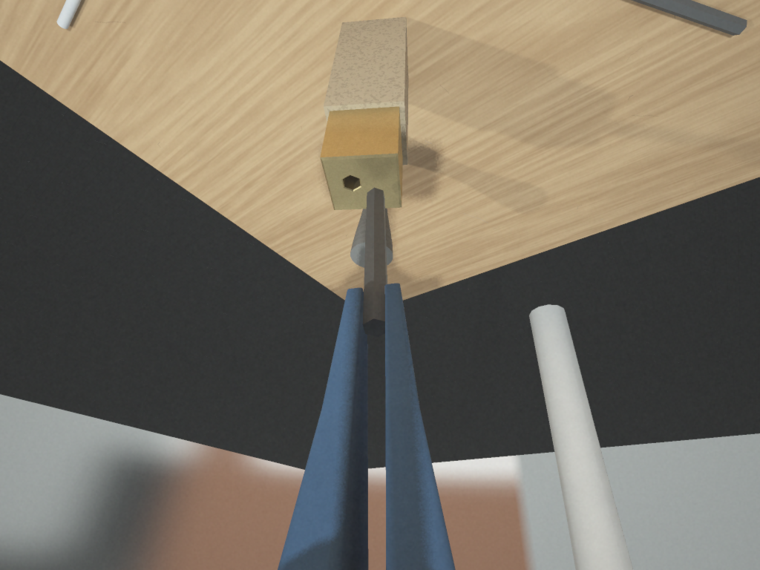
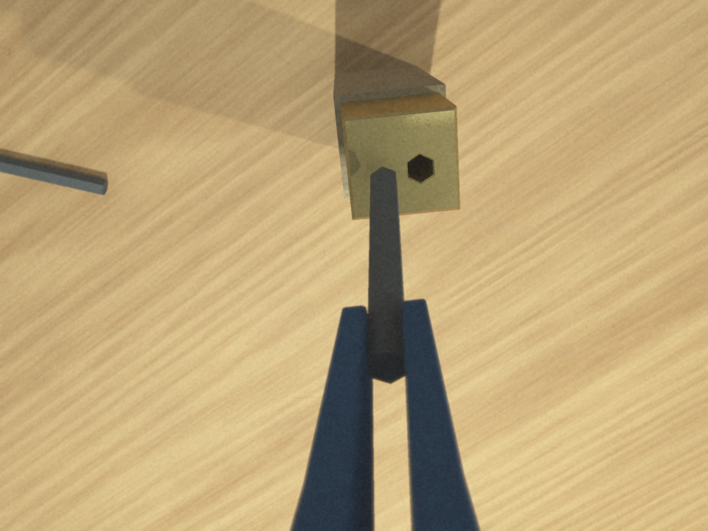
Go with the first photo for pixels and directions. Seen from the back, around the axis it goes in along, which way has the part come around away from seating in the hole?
Counterclockwise
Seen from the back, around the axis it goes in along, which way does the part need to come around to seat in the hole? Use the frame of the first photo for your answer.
Clockwise
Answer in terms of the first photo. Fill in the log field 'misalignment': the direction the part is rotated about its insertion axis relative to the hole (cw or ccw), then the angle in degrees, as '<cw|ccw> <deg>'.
ccw 3.6
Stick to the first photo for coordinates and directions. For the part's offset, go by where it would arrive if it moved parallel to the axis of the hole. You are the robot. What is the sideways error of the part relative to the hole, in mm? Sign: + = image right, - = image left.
+12.1 mm
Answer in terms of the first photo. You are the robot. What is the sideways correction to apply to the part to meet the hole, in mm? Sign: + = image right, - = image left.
-12.1 mm
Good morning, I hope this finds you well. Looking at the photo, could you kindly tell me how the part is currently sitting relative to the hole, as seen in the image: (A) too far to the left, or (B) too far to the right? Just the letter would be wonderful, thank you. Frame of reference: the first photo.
B
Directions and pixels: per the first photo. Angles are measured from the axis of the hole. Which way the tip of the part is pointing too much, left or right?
It points too much to the left.
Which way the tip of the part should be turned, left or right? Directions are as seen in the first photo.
It should be turned to the right.
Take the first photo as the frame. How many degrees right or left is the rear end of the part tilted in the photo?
1.6° right.
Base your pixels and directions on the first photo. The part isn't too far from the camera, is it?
No, it isn't.
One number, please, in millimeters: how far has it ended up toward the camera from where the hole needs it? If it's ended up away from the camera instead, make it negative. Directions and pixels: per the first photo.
+2.4 mm
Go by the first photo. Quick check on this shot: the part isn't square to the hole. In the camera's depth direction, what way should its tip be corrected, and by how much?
Toward the camera, 13.0°
